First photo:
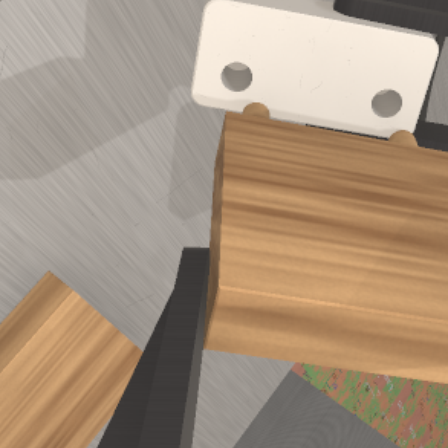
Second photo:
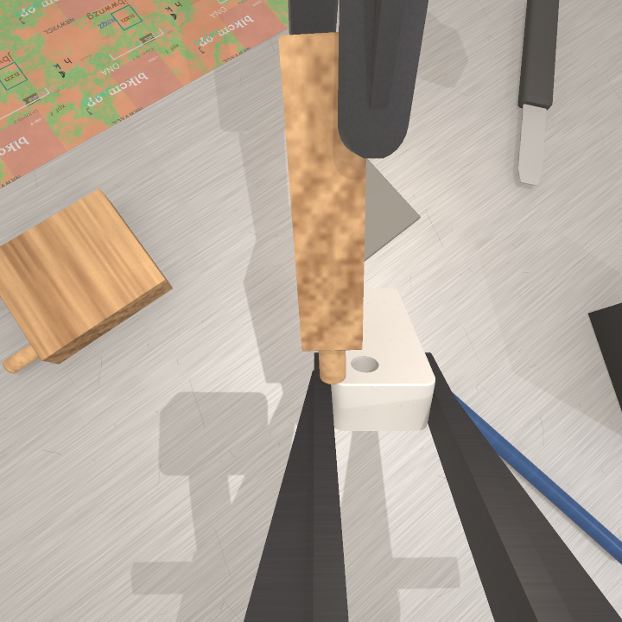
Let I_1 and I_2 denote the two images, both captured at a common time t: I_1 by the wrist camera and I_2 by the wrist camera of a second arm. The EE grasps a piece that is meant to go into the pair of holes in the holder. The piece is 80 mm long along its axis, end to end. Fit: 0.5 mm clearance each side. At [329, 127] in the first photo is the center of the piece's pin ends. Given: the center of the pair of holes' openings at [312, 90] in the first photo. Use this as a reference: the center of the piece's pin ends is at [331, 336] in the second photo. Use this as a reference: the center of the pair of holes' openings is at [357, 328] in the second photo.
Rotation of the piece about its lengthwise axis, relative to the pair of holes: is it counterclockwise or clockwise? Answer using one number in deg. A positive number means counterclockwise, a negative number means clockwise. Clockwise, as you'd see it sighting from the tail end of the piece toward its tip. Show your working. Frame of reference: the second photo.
Across its tip, its midline runs from [320, 336] to [342, 336]
Matched to the pair of holes, that would run from [320, 336] to [342, 335]
So it's rolled about 2° clockwise
Answer: -2

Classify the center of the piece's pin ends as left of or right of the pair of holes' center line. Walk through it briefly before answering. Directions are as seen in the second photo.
Tip at [331, 336], pair of holes at [357, 328]
Gap along the axis ≈ 1.0 mm
Pushed straight in, it lands at [331, 338]
Its miss has a component of 25.6 px left
Scale that way ≈ 3.03 px/mm
Offset = 25.6 / 3.03 = 8.4 mm
Answer: left

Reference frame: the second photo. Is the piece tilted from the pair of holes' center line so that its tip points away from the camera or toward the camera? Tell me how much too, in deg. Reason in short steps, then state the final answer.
If it were straight, the piece would be seen about 57° from end-on
It's seen about 55° from end-on
Its tail end leans 57 - 55 = 2° toward the camera, so its tip points away from the camera
Answer: away, 2°

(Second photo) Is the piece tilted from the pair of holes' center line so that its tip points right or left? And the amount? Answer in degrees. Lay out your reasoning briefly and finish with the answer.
Tip at [331, 336]
50 mm back along its center line: [327, 177]
If it were straight, that would be at [336, 176]
The difference has a component of 8.7 px left
At about 3.82 px/mm, that's 8.7 / 3.82 = 2.3 mm
Its tail end leans asin(2.3 / 50) = 3° that way, so its tip points right
Answer: right, 3°

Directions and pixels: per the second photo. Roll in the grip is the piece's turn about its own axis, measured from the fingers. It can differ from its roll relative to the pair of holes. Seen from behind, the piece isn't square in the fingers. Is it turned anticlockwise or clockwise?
clockwise

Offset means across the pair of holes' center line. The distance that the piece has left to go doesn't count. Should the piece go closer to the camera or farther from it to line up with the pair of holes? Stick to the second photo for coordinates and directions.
Farther

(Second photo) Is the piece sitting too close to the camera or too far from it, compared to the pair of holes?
Too close
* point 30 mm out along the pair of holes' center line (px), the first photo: [320, 140]
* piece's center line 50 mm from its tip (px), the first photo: [354, 240]
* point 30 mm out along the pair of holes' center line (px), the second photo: [363, 243]
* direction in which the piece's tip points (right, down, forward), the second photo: [0.05, 0.86, 0.52]
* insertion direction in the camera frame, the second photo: [0.00, 0.87, 0.49]
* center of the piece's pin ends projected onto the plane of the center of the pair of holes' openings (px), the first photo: [329, 125]

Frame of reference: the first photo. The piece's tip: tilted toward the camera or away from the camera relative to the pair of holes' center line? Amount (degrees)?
toward, 3°

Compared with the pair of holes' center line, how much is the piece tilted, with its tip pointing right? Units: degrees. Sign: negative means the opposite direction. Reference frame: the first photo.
-1

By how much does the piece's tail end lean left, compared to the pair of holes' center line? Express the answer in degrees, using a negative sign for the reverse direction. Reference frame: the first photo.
-1

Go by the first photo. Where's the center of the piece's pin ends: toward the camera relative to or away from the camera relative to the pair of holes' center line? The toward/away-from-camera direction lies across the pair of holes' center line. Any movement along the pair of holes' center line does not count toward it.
away
